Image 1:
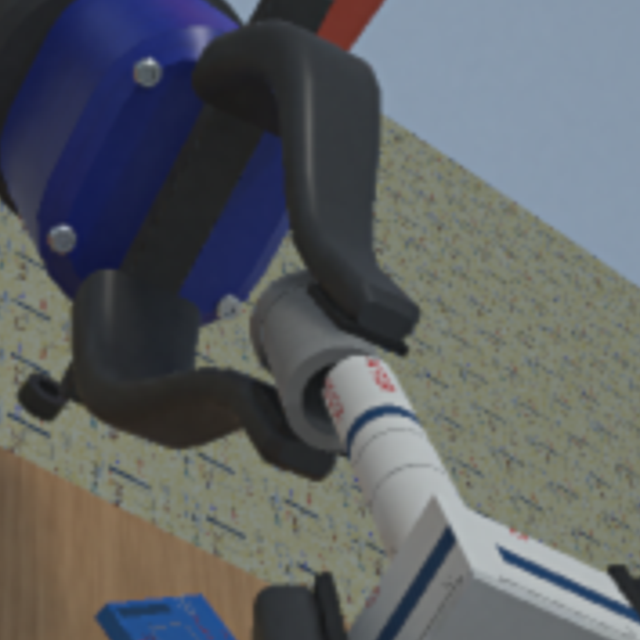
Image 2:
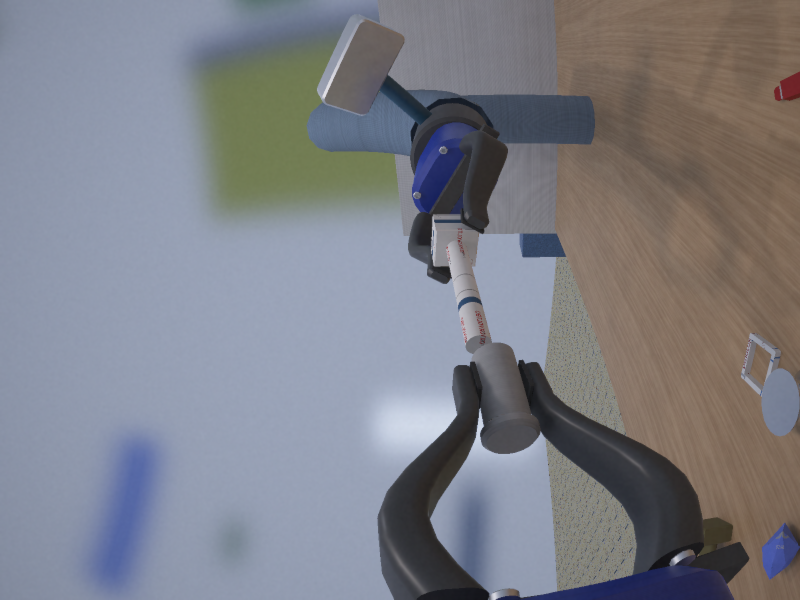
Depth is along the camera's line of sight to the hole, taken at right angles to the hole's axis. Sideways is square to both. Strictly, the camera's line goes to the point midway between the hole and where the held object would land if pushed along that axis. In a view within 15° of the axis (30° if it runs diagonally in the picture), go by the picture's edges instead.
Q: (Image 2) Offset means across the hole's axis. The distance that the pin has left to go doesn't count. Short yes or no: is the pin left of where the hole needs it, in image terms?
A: Yes
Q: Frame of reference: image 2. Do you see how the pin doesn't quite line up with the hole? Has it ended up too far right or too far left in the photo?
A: It's ended up too far left.
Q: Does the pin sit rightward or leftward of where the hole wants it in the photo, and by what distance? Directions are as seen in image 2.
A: Leftward, 4 mm
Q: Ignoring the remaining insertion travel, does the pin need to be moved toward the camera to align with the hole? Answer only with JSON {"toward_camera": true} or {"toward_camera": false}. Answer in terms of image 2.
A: {"toward_camera": false}
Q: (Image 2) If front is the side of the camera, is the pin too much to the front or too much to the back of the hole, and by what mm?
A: Too much to the front, 1 mm.
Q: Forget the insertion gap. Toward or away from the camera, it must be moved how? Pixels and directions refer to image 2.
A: Away from the camera
